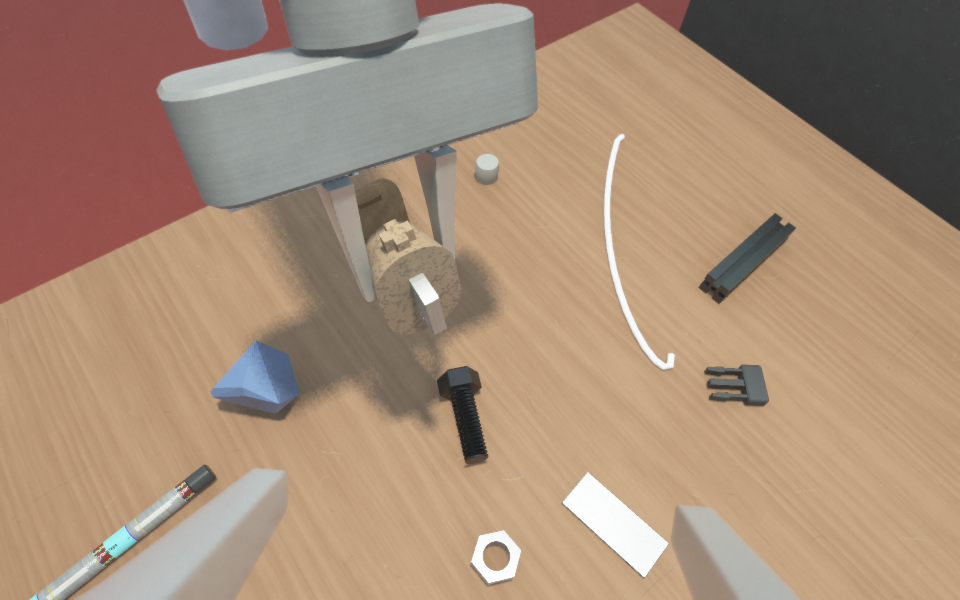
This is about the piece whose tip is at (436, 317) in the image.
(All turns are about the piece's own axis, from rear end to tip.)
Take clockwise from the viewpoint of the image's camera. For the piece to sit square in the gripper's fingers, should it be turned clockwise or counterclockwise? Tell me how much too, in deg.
9.5 deg clockwise
